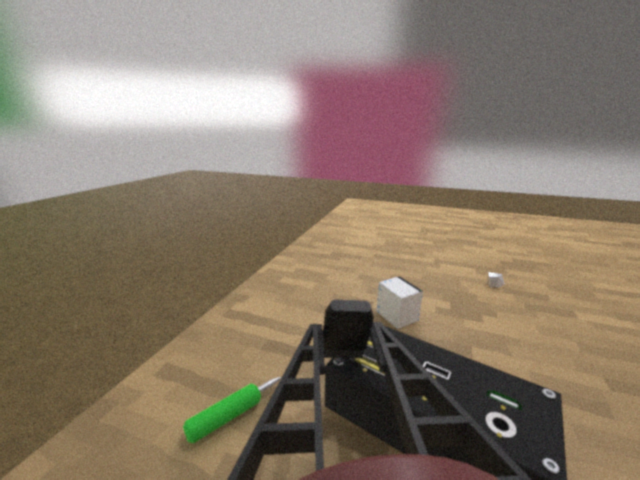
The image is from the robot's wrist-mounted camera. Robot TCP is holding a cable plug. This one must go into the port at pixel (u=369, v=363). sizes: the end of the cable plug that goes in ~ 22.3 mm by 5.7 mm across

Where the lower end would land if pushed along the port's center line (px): [342, 358]
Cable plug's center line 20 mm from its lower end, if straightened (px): [343, 324]
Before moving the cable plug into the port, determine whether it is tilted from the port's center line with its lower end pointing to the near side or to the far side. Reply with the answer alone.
Far side
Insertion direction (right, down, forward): [0.00, 0.92, 0.40]
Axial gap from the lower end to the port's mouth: 3 mm
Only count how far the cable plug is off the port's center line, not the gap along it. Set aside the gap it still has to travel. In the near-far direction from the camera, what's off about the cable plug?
It's too far from the camera.
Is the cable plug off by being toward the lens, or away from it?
Away from the lens, 1 mm.
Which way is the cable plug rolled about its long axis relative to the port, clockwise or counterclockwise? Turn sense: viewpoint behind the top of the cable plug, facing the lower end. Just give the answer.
Counterclockwise
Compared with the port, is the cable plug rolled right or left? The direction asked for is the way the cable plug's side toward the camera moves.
Right
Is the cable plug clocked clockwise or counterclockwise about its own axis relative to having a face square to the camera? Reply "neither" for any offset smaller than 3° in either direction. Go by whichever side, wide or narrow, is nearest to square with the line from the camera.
Counterclockwise
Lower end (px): [342, 354]
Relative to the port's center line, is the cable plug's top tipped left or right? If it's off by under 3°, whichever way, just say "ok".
Right
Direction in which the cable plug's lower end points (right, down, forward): [-0.07, 0.84, 0.54]
